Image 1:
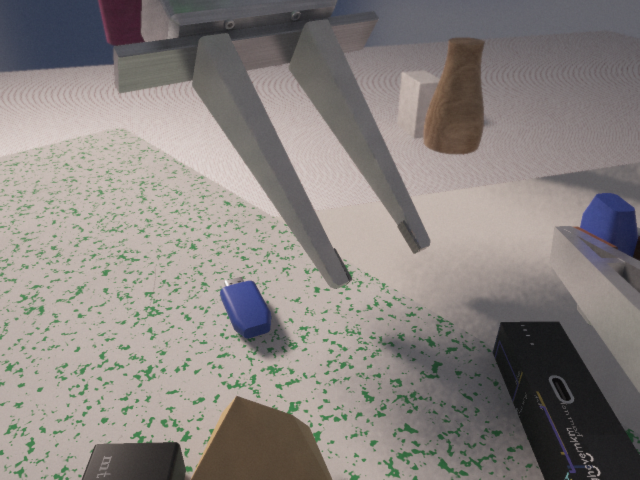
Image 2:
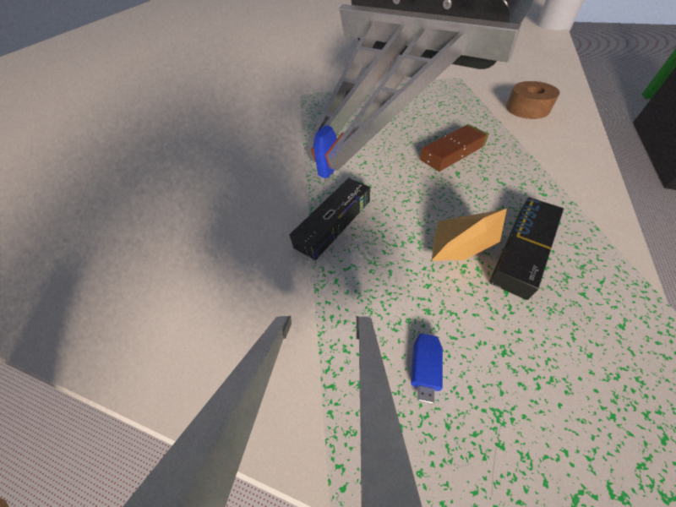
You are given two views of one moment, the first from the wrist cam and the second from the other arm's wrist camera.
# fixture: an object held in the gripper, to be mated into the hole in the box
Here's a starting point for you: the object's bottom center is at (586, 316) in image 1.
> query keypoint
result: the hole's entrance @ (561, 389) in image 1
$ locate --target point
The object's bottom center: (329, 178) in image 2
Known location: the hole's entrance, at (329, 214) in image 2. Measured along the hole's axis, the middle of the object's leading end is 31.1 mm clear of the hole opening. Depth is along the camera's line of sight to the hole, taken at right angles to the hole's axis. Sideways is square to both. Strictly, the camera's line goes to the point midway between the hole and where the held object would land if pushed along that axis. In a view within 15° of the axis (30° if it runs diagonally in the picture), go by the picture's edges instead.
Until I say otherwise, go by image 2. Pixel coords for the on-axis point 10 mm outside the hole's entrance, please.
(327, 204)

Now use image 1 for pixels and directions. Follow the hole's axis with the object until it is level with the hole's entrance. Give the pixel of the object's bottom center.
(556, 394)

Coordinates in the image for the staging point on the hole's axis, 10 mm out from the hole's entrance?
(570, 366)

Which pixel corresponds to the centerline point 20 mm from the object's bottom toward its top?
(602, 252)

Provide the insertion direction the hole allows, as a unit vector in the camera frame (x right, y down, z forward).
[0.00, 0.84, 0.55]

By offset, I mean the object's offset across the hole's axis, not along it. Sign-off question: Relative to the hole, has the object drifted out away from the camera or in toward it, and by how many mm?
In toward the camera, 2.9 mm

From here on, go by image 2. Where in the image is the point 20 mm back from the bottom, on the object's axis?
(326, 152)

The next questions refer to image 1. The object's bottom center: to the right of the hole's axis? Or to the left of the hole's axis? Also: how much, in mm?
0.7 mm left

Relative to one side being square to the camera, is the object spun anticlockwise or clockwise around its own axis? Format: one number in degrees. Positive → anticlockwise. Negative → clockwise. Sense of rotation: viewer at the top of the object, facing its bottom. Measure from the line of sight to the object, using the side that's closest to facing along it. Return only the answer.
32

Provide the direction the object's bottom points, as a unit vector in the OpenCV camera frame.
[0.06, 0.88, 0.48]

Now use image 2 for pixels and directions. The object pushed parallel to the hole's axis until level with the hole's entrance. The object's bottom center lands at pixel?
(333, 214)

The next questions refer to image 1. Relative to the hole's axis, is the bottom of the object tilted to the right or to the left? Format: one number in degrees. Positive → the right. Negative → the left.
5

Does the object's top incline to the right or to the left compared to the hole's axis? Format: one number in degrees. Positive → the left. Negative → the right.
5

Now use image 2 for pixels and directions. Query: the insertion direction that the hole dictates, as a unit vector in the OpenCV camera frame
[0.05, 0.61, 0.79]

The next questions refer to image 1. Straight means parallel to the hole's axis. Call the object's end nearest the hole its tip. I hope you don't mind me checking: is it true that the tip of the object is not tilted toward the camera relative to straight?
No
